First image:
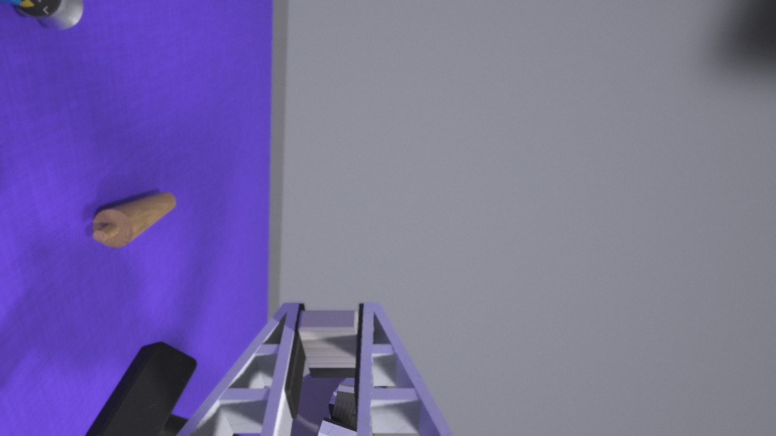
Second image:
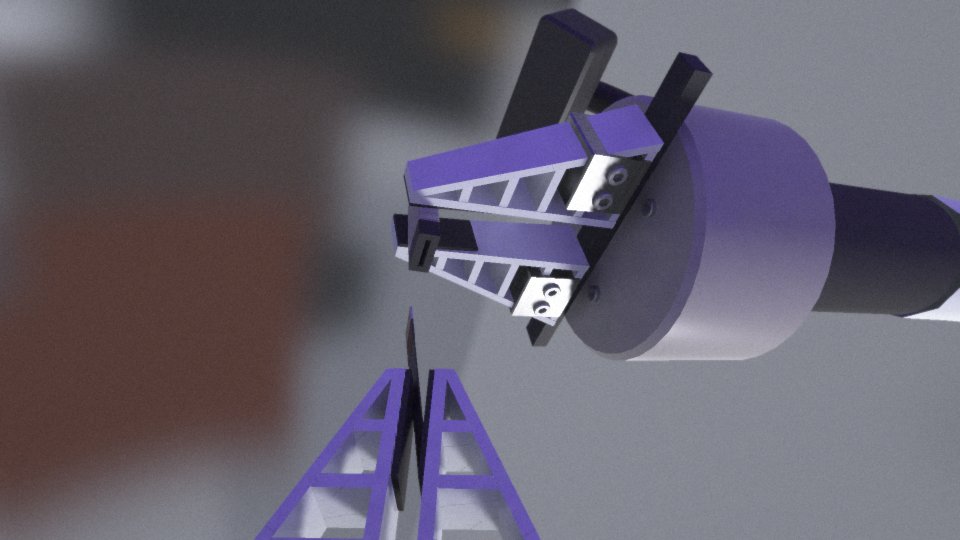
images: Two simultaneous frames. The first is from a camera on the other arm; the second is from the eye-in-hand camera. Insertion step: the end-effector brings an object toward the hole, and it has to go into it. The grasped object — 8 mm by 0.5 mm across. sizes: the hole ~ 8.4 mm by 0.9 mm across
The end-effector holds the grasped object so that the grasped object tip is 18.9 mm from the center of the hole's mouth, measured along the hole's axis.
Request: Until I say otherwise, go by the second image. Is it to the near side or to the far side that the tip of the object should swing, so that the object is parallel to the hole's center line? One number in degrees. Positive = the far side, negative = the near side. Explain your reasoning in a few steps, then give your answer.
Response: Tip at (408, 320)
30 mm back along its center line: (418, 430)
If it were straight, that would be at (409, 446)
The difference has a component of 13.3 px to the near side
At about 2.7 px/mm, that's 13.3 / 2.7 = 4.9 mm
Its back end leans asin(4.9 / 30) = 9° that way, so its tip points to the far side
Final answer: -9
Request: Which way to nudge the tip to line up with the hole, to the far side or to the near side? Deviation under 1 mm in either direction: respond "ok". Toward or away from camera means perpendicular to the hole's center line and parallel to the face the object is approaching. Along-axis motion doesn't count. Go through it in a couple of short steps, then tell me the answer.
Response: The second image: tip at (408, 320), hole at (424, 253)
The first image: tip at (352, 386), hole at (336, 368)
Let g be the gap along the axis, d the offset away from the second image's camera, and s the offset to the right in the second image
s ≈ -3.8 mm
In the second image it looks 14.6 mm out along the axis: 0.7 g + 0.72 d + 0.01 s = 14.6
In the first image it looks 3.6 mm across the axis (right is positive): 0.89 d - 0.46 s = 3.6
Solving: g = 18.8 mm, d = 2.1 mm
Final answer: Near side
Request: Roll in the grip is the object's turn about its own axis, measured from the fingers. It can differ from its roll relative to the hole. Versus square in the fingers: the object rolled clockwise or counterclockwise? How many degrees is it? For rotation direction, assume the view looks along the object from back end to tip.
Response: 11 degrees clockwise
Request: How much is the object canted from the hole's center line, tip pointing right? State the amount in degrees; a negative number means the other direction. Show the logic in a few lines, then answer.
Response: Tip at (408, 320)
30 mm back along its center line: (418, 430)
If it were straight, that would be at (409, 446)
The difference has a component of 9.7 px right
At about 5.53 px/mm, that's 9.7 / 5.53 = 1.8 mm
Its back end leans asin(1.8 / 30) = 3° that way, so its tip points left
Final answer: -3
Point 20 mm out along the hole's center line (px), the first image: (342, 399)
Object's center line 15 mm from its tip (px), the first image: (347, 406)
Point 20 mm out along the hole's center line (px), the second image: (426, 318)
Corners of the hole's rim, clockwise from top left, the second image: (426, 240), (429, 241), (421, 266), (418, 265)
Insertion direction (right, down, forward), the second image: [-0.09, -0.72, 0.69]
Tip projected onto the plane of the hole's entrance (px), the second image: (408, 260)
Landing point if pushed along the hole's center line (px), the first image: (348, 356)
